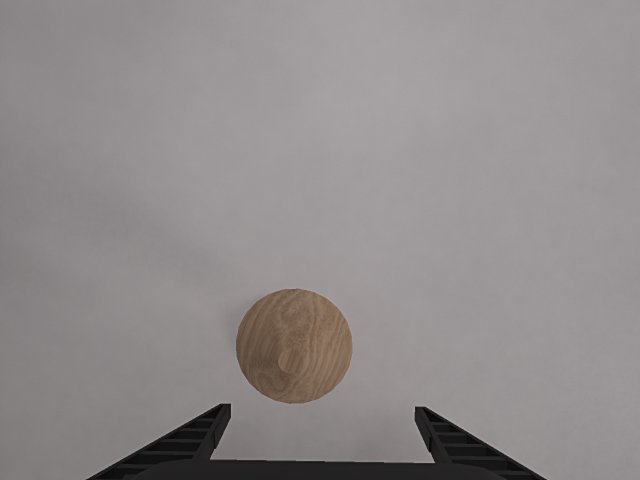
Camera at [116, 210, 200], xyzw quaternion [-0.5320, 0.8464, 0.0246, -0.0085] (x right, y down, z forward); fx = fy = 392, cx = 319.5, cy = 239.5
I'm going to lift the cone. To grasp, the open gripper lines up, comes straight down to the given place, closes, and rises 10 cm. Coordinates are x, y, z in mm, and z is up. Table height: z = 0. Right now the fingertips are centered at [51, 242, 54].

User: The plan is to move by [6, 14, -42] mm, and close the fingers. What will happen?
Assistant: It slips out of the fingers as they lift.

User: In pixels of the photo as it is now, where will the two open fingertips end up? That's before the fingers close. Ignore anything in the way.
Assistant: [219, 369] and [362, 371]

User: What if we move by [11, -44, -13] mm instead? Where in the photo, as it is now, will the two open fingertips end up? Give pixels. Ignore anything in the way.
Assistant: [321, 327] and [493, 329]

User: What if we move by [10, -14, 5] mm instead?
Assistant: [249, 376] and [440, 379]

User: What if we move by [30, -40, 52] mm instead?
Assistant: [270, 337] and [560, 341]
